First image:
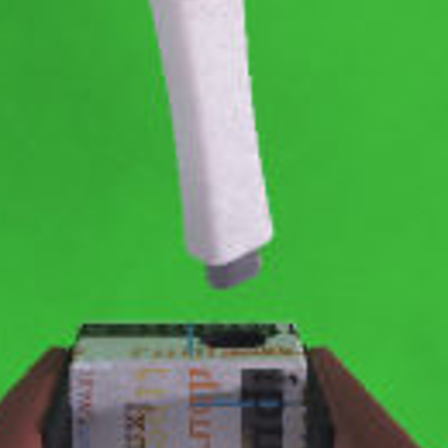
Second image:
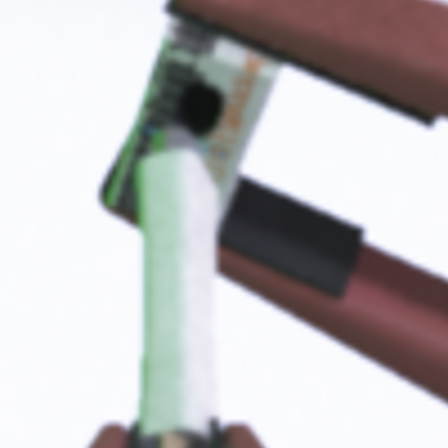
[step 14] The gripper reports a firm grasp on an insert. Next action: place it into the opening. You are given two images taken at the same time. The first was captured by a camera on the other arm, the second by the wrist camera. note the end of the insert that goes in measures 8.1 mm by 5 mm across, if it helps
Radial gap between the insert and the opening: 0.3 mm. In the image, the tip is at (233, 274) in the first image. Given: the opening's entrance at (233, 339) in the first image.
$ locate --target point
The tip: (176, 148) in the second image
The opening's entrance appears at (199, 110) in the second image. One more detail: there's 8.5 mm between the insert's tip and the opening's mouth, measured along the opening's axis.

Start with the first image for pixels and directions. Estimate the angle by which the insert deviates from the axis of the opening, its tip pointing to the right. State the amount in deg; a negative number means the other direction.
7

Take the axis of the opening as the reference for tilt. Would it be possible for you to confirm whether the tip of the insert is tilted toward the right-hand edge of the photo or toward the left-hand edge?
It is tilted toward the right-hand edge.

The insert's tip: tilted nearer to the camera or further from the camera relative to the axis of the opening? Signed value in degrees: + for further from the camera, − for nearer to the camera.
14

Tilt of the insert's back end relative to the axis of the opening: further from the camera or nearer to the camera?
Nearer

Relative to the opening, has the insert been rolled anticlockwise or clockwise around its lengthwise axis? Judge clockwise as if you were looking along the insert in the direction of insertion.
Anticlockwise

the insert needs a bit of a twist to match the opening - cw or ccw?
cw

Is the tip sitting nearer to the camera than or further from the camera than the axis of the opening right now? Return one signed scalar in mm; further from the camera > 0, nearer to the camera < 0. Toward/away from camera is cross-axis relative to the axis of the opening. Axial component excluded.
1.4

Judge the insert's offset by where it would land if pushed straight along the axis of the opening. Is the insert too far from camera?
Yes

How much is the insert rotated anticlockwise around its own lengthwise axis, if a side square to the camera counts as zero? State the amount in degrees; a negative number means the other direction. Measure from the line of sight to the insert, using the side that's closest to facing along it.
35
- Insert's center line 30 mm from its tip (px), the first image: (205, 62)
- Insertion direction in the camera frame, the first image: [0.00, 0.96, 0.28]
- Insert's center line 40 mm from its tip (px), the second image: (180, 432)
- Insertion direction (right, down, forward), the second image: [0.19, -0.68, 0.71]
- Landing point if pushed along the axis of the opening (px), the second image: (189, 106)
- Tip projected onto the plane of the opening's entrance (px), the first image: (233, 336)

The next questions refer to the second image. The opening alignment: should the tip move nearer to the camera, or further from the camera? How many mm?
Further, 0.1 mm

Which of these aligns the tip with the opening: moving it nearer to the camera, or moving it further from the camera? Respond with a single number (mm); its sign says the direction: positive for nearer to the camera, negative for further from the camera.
-0.1
